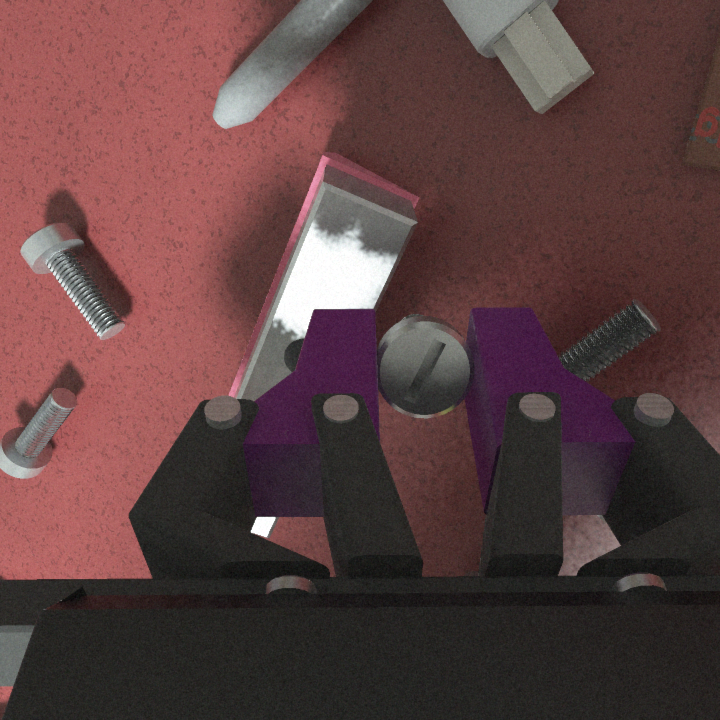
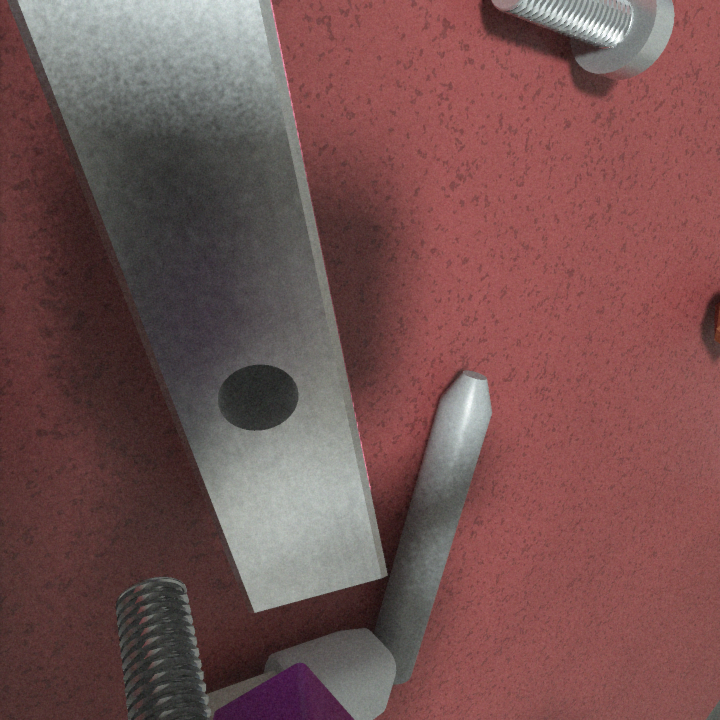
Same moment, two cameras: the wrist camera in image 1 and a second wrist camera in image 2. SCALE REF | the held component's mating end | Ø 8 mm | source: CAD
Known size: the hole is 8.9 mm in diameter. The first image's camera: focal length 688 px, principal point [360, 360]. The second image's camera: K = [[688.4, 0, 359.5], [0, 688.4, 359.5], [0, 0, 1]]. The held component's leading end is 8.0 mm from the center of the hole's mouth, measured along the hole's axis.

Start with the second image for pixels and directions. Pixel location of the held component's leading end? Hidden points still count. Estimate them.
[151, 596]
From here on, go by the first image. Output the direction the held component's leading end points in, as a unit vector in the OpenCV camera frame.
[0.04, -0.22, 0.97]
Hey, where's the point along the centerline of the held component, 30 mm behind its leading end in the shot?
[424, 369]
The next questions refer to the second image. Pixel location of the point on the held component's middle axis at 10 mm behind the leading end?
[164, 680]
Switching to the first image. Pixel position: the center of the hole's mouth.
[304, 357]
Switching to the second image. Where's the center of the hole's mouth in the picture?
[258, 398]
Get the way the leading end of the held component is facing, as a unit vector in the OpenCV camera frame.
[-0.34, -0.63, 0.69]
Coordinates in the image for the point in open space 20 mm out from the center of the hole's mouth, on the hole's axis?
[276, 529]
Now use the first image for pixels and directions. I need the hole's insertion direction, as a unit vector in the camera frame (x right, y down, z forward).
[-0.01, -0.44, 0.90]
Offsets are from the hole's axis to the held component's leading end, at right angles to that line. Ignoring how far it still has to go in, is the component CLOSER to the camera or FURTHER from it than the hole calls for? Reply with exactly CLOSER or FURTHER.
CLOSER
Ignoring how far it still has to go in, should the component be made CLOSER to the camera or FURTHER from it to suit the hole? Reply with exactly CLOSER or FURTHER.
FURTHER
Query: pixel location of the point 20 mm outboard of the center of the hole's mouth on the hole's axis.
[297, 404]
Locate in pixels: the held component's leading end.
[415, 333]
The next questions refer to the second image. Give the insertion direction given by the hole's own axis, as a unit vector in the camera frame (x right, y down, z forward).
[-0.20, -0.52, 0.83]
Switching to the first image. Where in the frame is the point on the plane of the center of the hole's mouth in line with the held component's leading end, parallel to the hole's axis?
[412, 317]
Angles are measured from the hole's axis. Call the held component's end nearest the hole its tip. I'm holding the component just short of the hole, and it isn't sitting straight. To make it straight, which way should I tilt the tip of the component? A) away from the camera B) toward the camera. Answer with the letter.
B
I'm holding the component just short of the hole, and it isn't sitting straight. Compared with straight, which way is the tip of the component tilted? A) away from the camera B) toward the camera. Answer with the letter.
A
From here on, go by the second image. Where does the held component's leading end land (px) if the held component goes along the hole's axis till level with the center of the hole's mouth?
[154, 543]
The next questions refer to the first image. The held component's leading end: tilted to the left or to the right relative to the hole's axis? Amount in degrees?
Right, 2.3 degrees
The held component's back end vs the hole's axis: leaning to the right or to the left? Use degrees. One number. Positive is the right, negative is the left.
-2.3
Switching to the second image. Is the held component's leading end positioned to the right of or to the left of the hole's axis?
Left
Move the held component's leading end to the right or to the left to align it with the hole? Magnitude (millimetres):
Right, 12.0 mm
